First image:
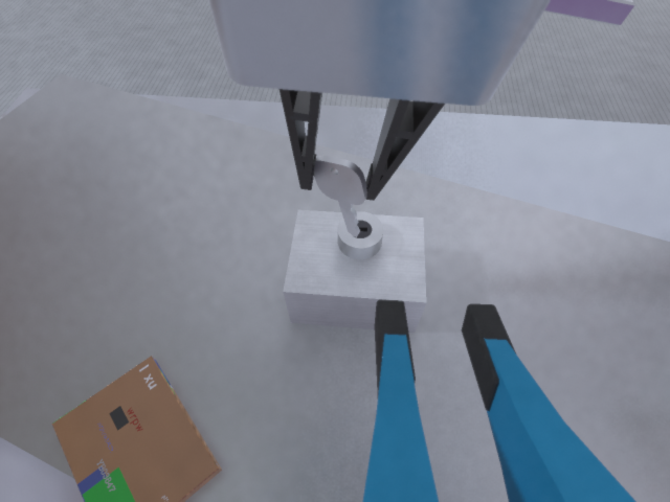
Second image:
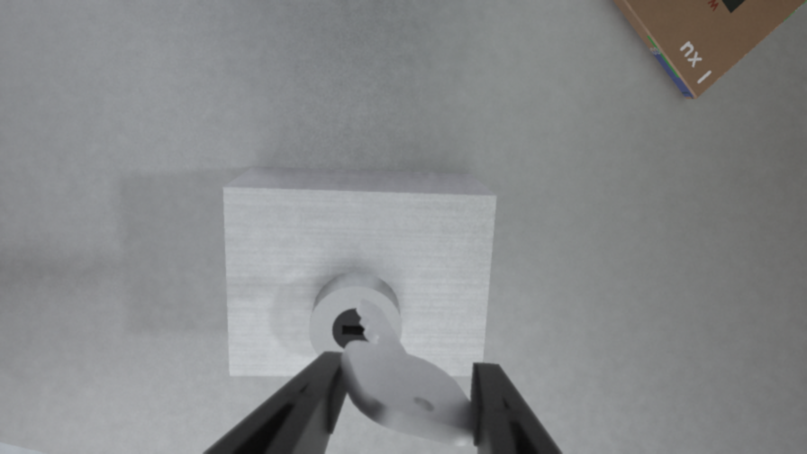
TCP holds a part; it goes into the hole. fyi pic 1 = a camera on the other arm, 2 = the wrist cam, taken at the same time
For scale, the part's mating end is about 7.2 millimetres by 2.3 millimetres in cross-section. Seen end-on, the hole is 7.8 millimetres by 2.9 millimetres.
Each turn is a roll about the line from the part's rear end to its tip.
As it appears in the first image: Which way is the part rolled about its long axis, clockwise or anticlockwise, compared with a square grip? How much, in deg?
23 degrees clockwise
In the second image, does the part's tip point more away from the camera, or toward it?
away
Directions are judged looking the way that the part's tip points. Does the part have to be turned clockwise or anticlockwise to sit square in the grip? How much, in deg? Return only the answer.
23 degrees anticlockwise
